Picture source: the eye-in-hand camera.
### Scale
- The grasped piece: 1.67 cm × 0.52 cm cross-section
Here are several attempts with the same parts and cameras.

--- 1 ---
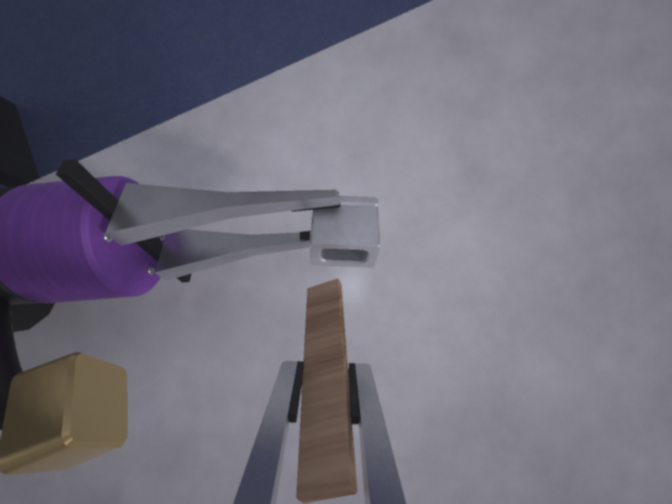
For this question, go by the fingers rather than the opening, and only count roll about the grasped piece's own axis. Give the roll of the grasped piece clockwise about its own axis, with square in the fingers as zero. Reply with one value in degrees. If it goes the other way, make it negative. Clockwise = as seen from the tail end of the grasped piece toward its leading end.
-24

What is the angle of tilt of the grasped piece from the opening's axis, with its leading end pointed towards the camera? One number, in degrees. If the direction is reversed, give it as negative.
-21

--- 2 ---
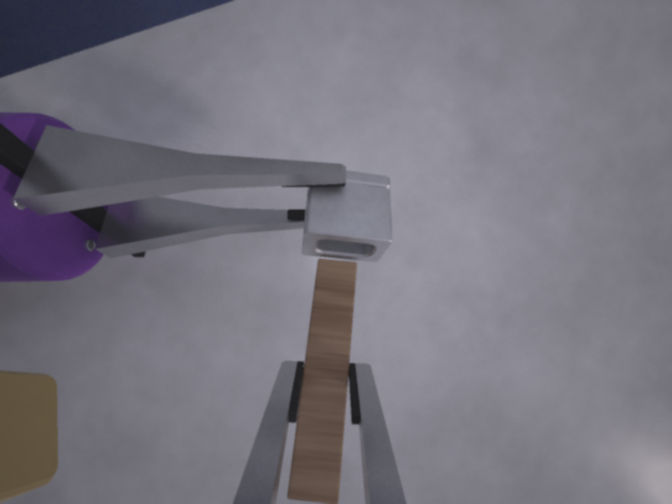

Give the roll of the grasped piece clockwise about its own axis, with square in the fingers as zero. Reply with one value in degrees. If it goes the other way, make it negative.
0

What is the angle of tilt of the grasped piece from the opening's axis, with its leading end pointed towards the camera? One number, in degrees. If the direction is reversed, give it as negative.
2

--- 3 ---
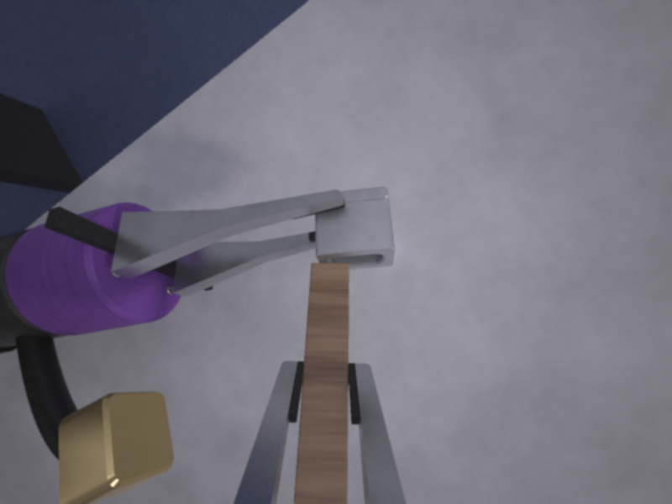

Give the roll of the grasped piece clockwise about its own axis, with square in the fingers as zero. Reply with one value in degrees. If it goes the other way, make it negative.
-5

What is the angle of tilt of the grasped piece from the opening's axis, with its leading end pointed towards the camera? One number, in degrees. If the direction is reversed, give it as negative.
-5

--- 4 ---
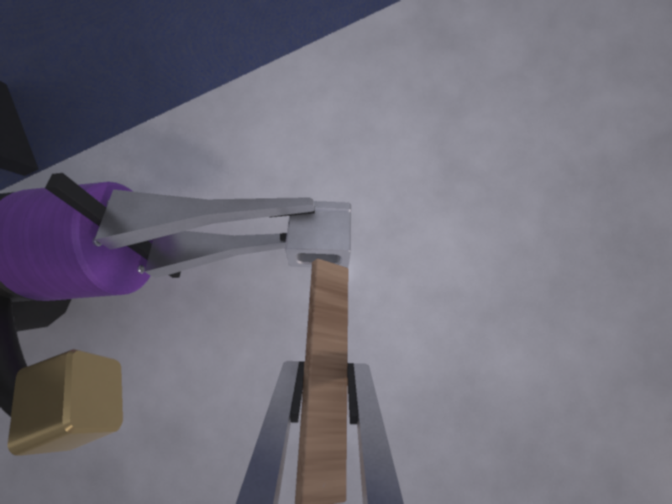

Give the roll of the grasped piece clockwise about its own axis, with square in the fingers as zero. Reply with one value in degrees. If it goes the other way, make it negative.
31

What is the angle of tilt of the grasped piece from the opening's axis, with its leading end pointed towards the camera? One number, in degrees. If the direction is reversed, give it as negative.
0

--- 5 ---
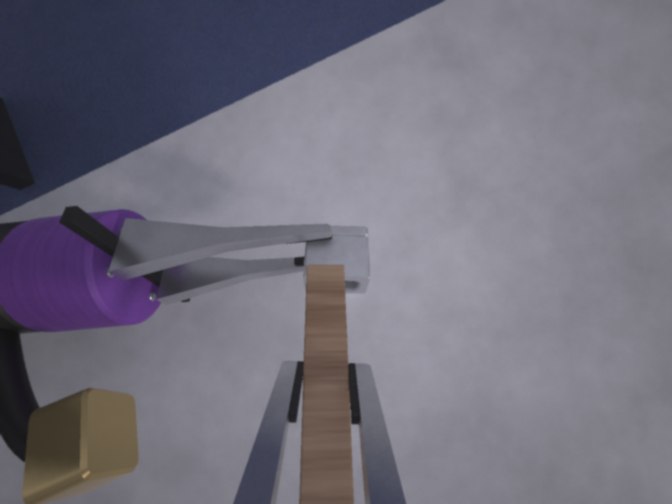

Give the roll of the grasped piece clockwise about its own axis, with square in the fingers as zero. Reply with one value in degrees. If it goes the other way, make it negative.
-1

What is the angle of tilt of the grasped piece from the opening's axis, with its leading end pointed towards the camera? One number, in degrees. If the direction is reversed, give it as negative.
-2

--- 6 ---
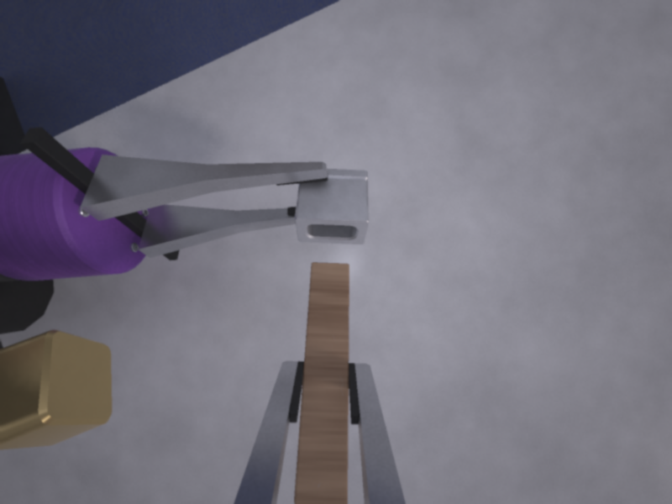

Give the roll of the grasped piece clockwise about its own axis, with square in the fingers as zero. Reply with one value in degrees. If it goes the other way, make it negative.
0

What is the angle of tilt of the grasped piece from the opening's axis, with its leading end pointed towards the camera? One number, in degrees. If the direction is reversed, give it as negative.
0

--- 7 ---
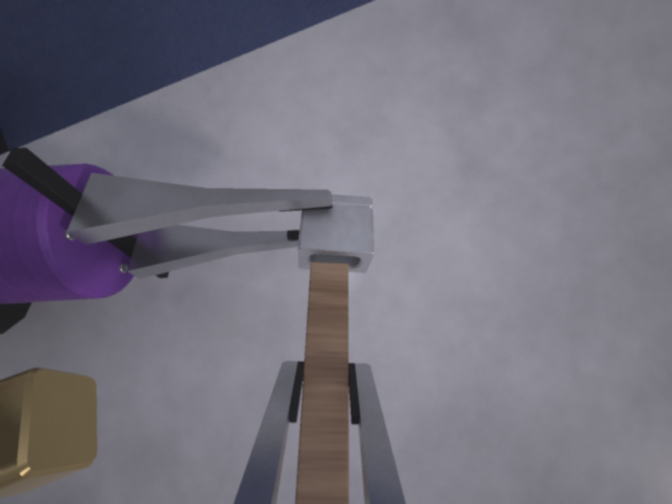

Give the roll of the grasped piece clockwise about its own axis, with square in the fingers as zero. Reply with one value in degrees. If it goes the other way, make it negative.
2

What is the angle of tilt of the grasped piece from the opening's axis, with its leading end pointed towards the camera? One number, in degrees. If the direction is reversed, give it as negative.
0

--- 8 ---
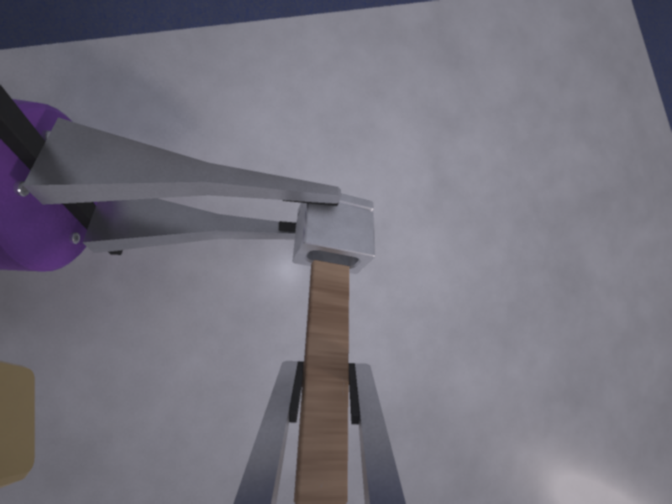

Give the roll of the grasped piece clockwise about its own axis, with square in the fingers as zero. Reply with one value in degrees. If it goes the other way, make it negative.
18

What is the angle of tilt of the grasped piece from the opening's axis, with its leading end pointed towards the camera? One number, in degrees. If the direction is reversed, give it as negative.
0
